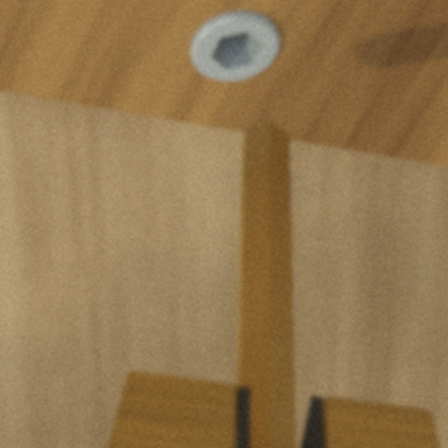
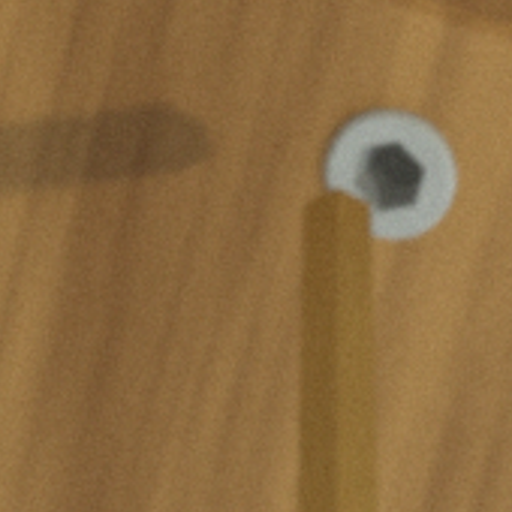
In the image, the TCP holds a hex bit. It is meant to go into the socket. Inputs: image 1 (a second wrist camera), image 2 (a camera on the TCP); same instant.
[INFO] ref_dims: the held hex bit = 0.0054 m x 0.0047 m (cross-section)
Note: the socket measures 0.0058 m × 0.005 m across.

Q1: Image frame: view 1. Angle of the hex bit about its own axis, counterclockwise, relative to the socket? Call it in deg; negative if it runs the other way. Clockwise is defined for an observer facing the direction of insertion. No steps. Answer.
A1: 13
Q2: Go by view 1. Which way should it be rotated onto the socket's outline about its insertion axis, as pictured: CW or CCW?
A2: CW
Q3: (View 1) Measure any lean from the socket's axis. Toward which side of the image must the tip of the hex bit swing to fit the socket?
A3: Left
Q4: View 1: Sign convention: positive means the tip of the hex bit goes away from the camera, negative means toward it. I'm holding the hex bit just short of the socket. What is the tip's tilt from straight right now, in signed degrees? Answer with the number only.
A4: 17
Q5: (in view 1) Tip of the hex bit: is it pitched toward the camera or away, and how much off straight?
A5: Away, 17°
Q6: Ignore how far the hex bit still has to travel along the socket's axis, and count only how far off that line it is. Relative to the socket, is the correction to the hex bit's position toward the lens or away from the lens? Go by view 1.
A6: Toward the lens
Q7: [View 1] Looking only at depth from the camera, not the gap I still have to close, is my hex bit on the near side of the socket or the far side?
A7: It's on the far side.
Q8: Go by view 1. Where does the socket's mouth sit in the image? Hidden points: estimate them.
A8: (236, 50)
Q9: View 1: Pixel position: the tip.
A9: (265, 140)
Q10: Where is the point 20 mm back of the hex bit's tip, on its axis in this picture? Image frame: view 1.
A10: (265, 252)
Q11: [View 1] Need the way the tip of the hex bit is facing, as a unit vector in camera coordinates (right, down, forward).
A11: [0.00, -0.41, 0.91]
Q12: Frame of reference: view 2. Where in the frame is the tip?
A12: (337, 217)
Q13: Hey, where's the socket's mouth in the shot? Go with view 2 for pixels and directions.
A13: (388, 176)
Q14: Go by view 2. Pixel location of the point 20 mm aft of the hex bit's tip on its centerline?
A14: (337, 379)
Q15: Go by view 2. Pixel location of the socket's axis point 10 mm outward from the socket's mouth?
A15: (357, 215)
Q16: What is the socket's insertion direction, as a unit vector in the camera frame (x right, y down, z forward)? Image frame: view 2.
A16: [0.24, -0.18, 0.95]
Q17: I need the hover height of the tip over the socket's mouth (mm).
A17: 13.0
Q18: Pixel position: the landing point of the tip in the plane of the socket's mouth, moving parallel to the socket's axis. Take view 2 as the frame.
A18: (379, 167)
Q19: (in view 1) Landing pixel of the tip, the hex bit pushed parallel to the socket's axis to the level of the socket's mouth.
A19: (241, 55)
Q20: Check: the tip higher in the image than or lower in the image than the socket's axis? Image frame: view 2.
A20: Higher
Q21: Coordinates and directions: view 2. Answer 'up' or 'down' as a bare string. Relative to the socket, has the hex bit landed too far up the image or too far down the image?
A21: up
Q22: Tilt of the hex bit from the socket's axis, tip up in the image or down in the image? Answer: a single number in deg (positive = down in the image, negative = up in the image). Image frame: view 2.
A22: -13
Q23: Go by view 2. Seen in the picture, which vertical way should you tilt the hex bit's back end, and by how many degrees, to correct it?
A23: Up, 13°
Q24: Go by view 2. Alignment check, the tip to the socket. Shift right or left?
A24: Right
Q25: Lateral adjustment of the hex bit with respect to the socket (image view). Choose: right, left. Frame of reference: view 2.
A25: Right
